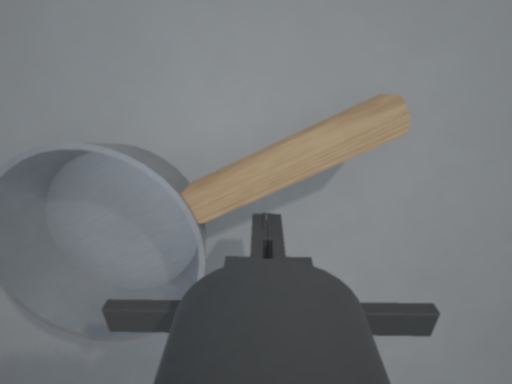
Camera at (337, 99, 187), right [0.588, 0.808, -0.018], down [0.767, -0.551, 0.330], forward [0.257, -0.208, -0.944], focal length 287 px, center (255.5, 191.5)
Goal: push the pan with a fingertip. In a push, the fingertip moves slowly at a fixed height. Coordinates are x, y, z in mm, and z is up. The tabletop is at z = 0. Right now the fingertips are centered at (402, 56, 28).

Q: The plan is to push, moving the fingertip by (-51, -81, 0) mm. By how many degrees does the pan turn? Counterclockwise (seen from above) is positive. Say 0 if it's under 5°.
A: 0

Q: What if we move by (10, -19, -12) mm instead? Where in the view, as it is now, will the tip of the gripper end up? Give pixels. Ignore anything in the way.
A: (251, 245)

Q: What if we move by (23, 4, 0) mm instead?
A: (292, 250)
